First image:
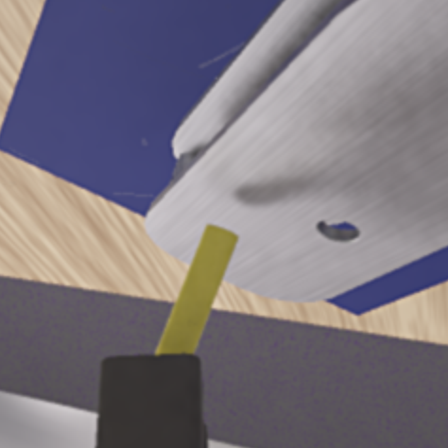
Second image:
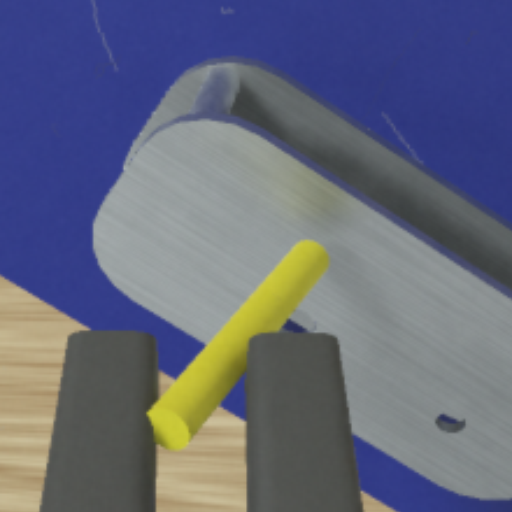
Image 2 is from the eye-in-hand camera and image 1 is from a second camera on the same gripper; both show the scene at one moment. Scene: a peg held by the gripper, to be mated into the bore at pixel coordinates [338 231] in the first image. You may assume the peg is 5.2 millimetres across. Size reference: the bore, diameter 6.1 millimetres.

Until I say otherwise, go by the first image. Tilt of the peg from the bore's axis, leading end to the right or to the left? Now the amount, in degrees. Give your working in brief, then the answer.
Leading end at (222, 231)
10 mm back along its center line: (197, 295)
If it were straight, that would be at (202, 292)
The difference has a component of 5.6 px to the left
At about 7.0 px/mm, that's 5.6 / 7.0 = 0.8 mm
Its back end leans asin(0.8 / 10) = 5° that way, so its leading end points to the right
=> right, 5°
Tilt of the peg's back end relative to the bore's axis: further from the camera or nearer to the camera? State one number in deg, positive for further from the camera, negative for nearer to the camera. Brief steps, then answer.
If it were straight, the peg would be seen about 64° from end-on
It's seen about 79° from end-on
Its back end leans 79 - 64 = 15° further from the camera, so its leading end points nearer to the camera
=> 15
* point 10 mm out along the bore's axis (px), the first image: (320, 293)
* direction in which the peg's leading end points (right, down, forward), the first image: [0.36, -0.93, -0.01]
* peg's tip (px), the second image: (310, 258)
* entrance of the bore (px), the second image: (293, 325)
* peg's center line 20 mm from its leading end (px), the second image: (246, 335)
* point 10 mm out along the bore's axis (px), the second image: (282, 372)
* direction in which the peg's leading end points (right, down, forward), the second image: [0.47, -0.48, 0.74]
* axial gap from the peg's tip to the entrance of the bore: 4.5 mm
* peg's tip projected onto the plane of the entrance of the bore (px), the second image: (315, 238)
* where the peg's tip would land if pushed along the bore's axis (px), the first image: (231, 204)
